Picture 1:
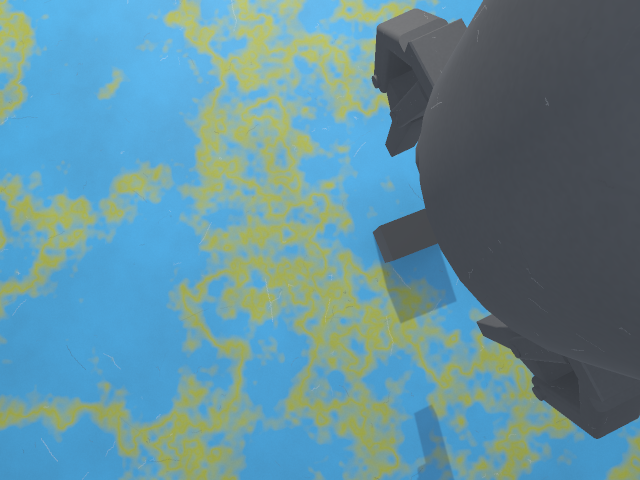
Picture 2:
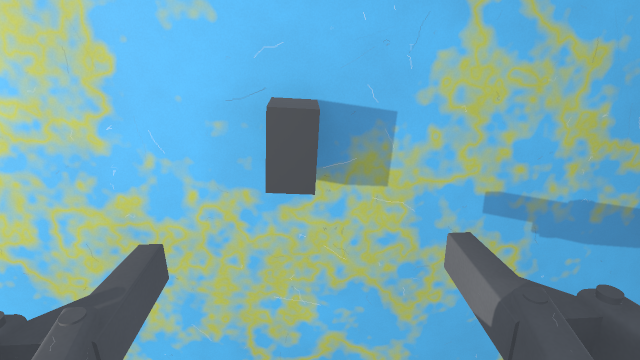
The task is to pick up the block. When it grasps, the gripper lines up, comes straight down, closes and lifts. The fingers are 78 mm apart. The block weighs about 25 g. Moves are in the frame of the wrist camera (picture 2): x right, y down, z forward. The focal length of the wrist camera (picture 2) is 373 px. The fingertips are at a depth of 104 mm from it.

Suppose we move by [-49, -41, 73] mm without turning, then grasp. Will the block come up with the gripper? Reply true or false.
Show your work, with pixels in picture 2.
Open fingertips: [126, 140] and [292, 135]
Their height above the table: 16 mm
Way in: a finger hits the block at [292, 130].
Answer: false

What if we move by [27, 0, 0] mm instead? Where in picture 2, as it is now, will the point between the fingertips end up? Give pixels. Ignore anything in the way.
[403, 256]

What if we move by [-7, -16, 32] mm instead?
[290, 195]

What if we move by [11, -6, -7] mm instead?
[350, 239]

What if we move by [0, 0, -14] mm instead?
[306, 268]

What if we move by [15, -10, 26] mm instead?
[352, 213]
